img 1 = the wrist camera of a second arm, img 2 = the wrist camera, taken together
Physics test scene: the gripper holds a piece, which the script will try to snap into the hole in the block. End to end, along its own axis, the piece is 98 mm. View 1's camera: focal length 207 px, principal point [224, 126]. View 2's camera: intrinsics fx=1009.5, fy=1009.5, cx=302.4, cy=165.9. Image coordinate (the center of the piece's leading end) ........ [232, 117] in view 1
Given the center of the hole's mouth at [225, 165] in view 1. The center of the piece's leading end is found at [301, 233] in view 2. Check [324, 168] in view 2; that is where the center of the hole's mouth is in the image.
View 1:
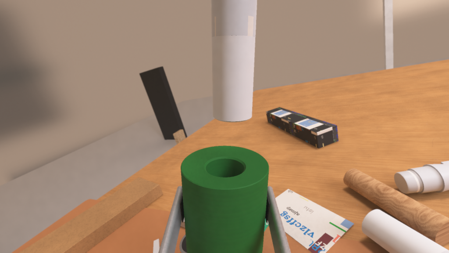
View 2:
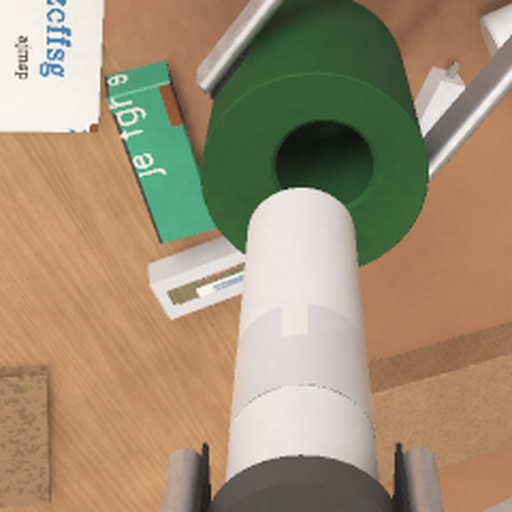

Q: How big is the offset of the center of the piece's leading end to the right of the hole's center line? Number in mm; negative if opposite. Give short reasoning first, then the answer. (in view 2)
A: Tip at [301, 233], hole at [324, 168]
Gap along the axis ≈ 33.9 mm
Pushed straight in, it lands at [301, 169]
Its miss has a component of 23.4 px to the left
Scale that way ≈ 3.72 px/mm
Offset = 23.4 / 3.72 = 6.3 mm
Answer: -6.3
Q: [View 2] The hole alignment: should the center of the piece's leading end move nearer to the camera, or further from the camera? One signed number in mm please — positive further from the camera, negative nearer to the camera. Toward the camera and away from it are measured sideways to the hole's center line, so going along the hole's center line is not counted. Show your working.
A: View 2: tip at [301, 233], hole at [324, 168]
View 1: tip at [232, 117], hole at [225, 165]
Let g be the gap along the axis, d the offset away from view 2's camera, and s the offset to the right in view 2
s ≈ -6.3 mm
In view 2 it looks 15.2 mm out along the axis: 0.45 g + 0.89 d + 0.02 s = 15.2
In view 1 it looks 31.6 mm out along the axis: 0.87 g + 0.37 d - 0.32 s = 31.6
Solving: g = 34.0 mm, d = 0.0 mm
Answer: 0.0
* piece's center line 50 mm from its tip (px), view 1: [233, 34]
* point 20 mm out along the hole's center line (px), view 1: [225, 139]
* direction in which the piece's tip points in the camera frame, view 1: [0.00, 0.95, 0.32]
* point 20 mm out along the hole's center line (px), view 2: [326, 204]
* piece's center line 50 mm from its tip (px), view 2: [301, 363]
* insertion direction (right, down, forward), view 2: [0.00, -0.45, 0.89]
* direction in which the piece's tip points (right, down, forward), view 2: [0.00, -0.45, 0.89]
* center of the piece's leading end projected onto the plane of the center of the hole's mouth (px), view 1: [231, 163]
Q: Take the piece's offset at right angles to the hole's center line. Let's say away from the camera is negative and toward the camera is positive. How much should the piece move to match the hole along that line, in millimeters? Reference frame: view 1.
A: +4.2 mm
